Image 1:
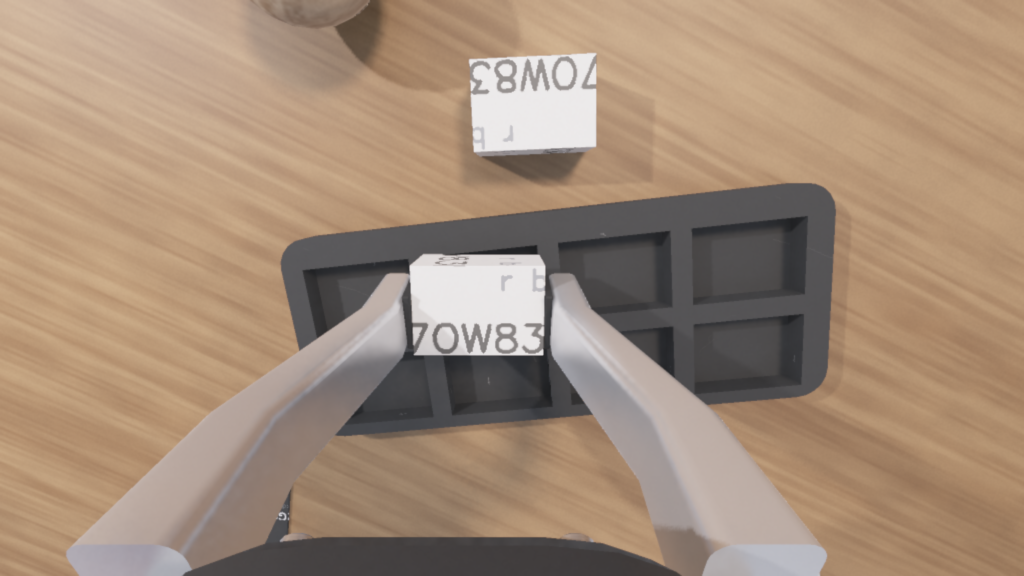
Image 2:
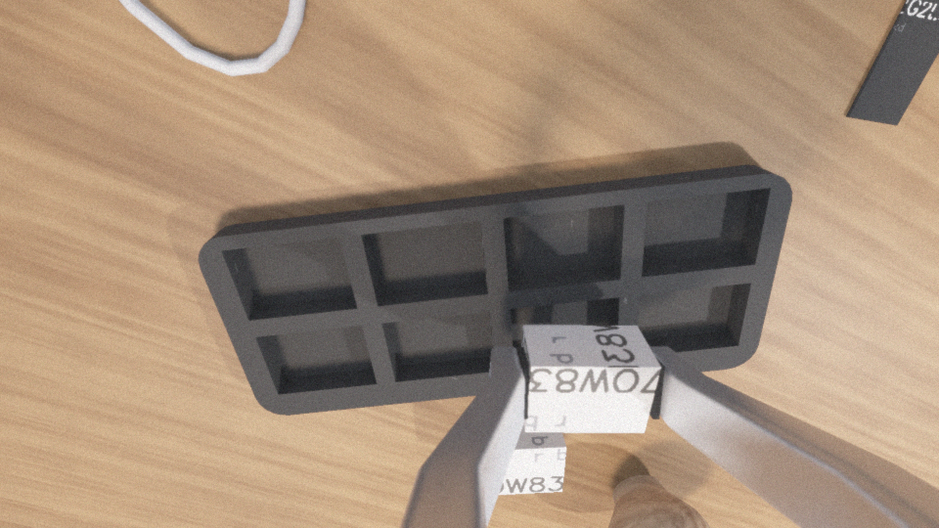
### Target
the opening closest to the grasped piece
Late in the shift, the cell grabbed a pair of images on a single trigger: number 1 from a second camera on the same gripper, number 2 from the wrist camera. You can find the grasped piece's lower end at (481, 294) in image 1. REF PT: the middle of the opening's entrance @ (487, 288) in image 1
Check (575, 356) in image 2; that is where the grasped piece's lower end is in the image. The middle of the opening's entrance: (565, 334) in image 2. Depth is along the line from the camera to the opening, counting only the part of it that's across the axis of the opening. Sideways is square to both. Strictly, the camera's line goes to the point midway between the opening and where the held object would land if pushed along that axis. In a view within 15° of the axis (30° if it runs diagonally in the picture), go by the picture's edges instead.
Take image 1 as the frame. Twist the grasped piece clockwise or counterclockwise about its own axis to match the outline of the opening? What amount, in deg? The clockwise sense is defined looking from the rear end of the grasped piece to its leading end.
counterclockwise, 7°
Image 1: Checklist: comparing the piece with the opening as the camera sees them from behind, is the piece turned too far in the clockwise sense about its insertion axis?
Yes
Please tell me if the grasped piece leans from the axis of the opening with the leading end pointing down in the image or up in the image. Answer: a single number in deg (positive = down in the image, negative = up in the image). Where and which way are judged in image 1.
0
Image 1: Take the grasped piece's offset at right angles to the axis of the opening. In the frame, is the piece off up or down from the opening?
up
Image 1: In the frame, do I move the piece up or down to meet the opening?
down
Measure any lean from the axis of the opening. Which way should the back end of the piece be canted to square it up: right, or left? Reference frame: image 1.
It should be canted left.
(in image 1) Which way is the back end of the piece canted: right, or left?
It's canted right.
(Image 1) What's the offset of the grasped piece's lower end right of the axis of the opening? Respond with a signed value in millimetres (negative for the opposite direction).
-1.1
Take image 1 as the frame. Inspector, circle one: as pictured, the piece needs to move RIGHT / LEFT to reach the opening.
Right
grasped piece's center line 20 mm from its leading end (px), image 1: (478, 308)
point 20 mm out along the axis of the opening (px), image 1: (483, 301)
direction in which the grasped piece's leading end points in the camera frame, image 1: [0.00, -0.22, 0.97]
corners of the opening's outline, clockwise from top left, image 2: (509, 309), (619, 297), (616, 358), (514, 369)
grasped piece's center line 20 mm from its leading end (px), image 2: (588, 394)
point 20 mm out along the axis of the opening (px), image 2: (577, 367)
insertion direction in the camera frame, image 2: [-0.03, -0.46, 0.89]
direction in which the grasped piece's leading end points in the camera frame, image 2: [0.00, -0.46, 0.89]
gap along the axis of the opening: 12.9 mm
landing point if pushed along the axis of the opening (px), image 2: (567, 336)
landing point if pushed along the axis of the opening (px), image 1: (484, 286)
